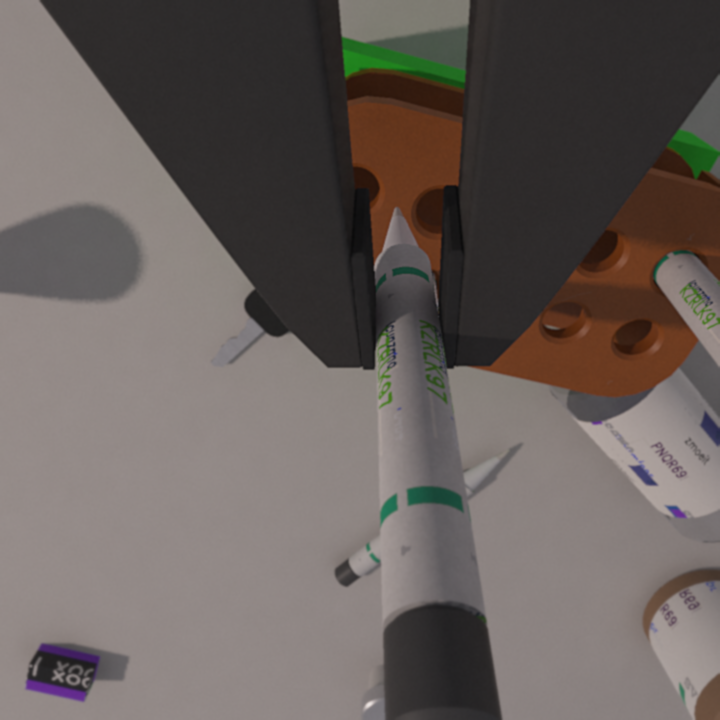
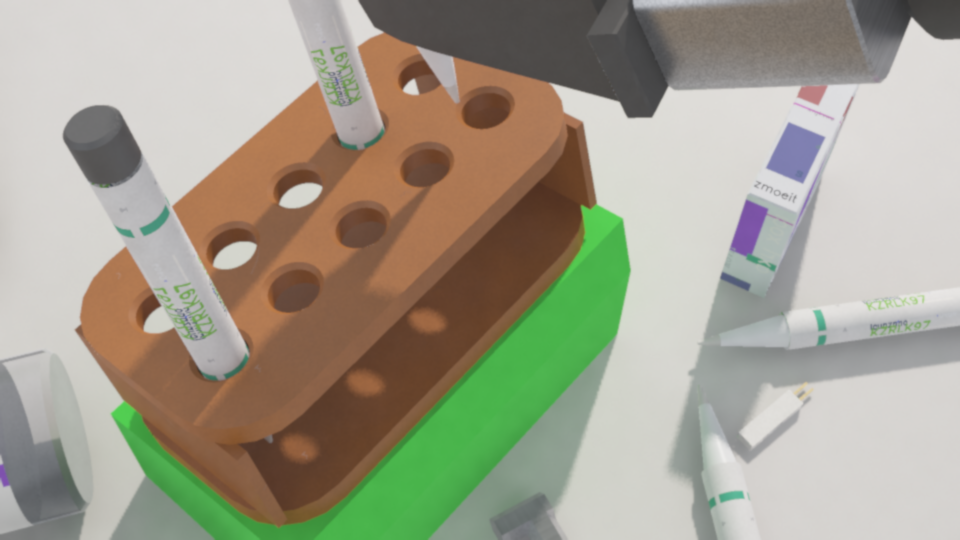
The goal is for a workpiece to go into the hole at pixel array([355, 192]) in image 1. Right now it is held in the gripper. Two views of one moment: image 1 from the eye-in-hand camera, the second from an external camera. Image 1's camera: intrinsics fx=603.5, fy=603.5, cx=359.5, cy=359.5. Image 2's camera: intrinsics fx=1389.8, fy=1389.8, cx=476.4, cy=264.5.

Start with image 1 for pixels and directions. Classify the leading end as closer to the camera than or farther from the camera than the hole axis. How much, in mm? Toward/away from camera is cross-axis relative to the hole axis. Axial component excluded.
Closer, 1.2 mm
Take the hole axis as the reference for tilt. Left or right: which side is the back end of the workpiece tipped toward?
Right
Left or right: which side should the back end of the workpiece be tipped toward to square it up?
Left
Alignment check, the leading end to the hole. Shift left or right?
Left
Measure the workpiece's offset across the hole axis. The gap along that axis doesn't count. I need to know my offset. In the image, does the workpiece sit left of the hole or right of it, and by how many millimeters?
Right of it, 11.0 mm
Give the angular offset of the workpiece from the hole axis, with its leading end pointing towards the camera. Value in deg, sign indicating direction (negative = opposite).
5
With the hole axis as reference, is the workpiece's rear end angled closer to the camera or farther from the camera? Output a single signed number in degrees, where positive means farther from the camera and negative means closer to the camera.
5
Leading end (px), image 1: (397,209)
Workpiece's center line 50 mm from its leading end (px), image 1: (408,330)
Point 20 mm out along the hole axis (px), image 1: (351,221)
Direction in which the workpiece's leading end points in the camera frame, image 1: [0.01, -0.65, 0.76]
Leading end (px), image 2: (457,101)
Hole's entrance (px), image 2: (485,107)
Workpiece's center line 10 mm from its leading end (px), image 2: (445,73)
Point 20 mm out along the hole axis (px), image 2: (471,51)
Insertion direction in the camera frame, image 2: [0.18, 0.61, 0.77]
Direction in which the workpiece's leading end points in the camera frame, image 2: [0.27, 0.60, 0.75]
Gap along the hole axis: 13.1 mm
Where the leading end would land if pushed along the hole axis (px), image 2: (466,137)
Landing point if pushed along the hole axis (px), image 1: (396,190)
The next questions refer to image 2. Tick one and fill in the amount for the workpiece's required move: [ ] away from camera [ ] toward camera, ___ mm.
Away from camera, 9.0 mm
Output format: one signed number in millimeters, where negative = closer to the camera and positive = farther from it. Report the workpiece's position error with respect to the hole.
-9.0
